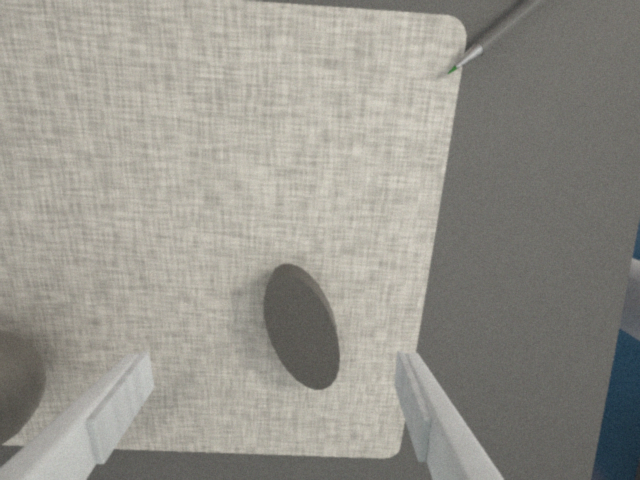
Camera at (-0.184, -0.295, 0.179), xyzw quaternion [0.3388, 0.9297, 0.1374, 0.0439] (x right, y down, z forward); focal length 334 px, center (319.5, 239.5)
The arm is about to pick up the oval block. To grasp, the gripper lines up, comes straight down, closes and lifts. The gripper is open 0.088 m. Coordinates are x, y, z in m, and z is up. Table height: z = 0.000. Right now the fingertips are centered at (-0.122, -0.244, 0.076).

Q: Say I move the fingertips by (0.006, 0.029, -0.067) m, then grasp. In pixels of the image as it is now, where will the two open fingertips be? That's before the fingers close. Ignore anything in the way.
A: (238, 330) and (390, 330)

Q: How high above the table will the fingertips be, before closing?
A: 0.008 m

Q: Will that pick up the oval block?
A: Yes.

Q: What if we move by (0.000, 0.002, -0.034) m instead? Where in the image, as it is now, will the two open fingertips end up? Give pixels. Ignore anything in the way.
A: (189, 323) and (381, 323)

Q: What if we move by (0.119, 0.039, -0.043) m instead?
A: (97, 478) and (251, 477)

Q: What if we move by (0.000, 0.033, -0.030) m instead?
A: (235, 372) and (422, 371)

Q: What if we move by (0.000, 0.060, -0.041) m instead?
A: (276, 392) and (445, 392)
